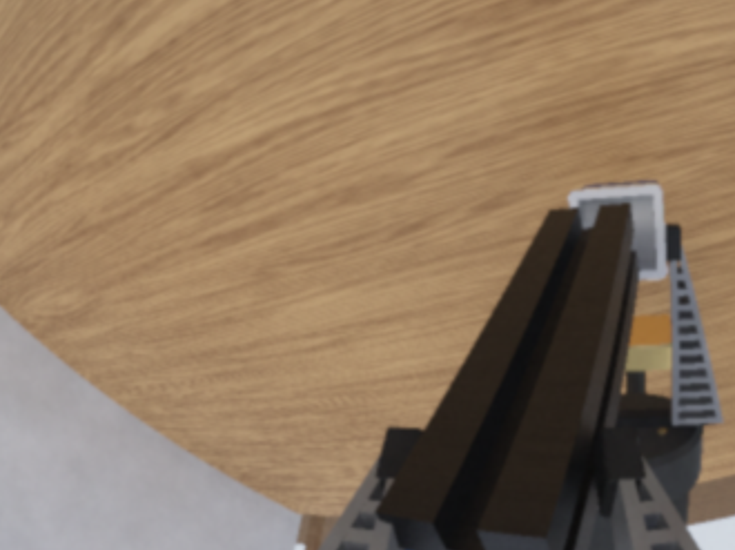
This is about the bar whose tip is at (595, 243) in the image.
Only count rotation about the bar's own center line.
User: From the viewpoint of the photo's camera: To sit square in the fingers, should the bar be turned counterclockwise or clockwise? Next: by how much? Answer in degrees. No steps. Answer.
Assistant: clockwise, 12°
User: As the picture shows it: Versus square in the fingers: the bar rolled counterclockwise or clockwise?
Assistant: counterclockwise
